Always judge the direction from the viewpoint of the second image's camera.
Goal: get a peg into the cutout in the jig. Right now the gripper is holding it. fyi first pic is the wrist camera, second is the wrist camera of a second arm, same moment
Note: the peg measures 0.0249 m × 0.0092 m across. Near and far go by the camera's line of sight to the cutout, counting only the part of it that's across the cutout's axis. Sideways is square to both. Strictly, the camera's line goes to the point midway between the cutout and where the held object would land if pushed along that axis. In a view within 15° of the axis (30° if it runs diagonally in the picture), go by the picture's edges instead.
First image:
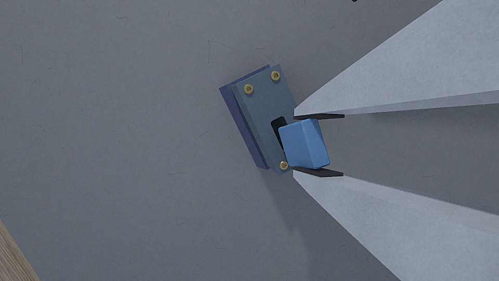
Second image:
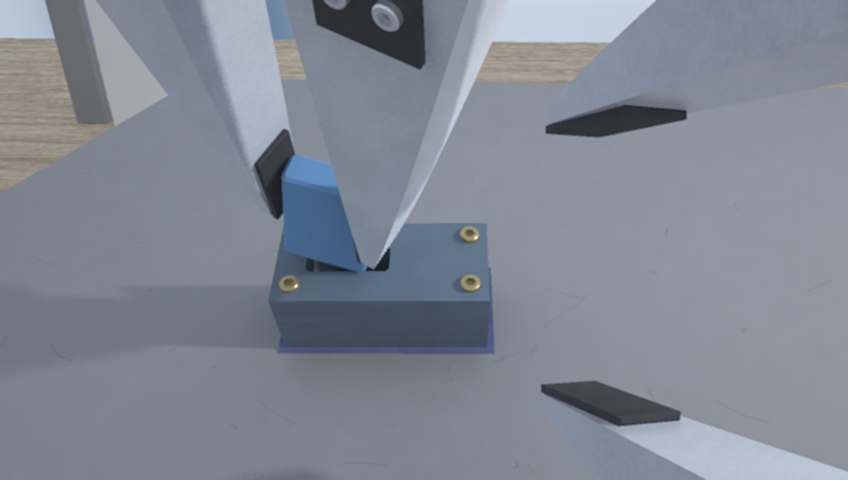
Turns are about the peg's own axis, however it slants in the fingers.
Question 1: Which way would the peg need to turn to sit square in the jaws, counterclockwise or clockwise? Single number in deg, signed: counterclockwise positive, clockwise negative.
-17
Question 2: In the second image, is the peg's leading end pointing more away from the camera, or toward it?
away
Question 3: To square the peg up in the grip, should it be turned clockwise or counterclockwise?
clockwise
